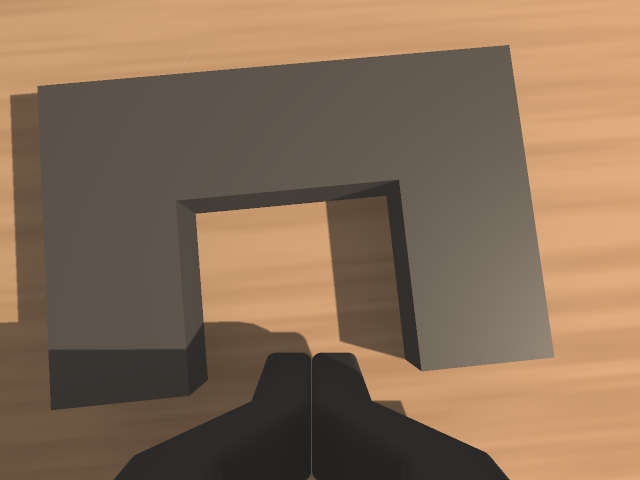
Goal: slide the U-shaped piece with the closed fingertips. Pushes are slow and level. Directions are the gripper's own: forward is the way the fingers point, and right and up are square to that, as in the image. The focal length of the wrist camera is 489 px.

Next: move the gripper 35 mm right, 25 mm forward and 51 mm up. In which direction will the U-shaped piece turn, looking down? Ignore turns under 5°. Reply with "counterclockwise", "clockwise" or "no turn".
counterclockwise
